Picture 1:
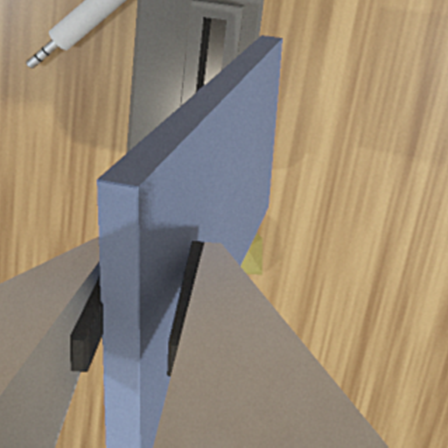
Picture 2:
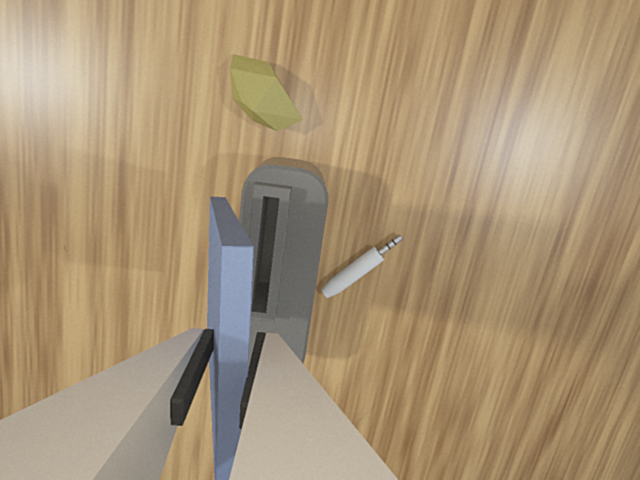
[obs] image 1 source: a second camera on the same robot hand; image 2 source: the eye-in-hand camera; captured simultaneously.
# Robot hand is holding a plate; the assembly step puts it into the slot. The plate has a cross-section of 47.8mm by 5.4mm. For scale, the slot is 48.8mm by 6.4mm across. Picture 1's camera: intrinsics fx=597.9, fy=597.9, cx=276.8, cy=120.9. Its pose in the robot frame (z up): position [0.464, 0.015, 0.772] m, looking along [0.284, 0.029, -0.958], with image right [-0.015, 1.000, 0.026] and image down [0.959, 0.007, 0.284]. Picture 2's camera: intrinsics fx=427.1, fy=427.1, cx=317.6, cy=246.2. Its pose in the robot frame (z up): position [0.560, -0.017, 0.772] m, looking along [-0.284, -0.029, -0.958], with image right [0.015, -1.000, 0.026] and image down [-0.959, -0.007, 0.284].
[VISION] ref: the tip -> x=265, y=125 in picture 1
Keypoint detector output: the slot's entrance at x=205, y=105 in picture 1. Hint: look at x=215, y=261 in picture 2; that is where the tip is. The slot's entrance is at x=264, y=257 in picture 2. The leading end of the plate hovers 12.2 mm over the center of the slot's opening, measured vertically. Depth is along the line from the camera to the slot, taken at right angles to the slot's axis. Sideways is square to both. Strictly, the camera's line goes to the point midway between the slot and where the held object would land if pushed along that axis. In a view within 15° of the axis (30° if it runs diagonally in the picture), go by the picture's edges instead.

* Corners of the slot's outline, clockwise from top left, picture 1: x=203, y=16, x=226, y=20, x=207, y=186, x=185, y=183
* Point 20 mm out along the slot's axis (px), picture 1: x=198, y=125
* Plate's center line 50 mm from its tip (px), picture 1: x=203, y=217
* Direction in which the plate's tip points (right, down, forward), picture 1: [0.21, -0.34, 0.92]
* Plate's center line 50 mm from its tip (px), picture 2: x=223, y=308
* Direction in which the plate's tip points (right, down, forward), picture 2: [-0.26, -0.21, 0.94]
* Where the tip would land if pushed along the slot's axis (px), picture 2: x=222, y=251
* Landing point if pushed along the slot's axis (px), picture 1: x=265, y=112
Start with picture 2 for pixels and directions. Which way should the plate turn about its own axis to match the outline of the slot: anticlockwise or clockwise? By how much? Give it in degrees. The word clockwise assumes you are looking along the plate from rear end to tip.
Clockwise, 3°
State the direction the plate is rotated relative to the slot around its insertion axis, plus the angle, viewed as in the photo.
counterclockwise, 3°
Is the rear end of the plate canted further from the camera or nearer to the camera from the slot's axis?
Nearer
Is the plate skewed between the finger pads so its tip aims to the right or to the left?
Left
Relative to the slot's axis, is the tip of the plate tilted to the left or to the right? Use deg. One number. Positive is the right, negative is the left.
-11
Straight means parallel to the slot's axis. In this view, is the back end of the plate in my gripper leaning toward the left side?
No
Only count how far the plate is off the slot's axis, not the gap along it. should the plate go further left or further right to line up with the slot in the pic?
further right
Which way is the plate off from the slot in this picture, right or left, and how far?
Left, 16 mm
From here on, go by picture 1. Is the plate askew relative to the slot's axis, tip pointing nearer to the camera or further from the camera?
Nearer
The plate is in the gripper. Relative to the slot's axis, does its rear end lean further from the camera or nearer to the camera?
Further
